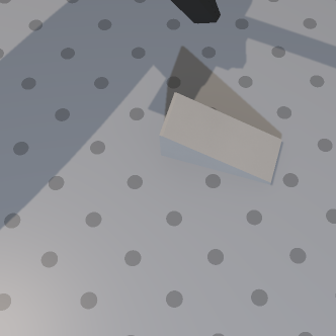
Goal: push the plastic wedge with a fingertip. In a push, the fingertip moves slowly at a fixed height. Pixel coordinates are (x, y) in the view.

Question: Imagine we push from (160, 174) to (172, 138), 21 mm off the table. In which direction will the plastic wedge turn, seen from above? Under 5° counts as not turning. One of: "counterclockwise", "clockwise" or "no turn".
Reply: clockwise
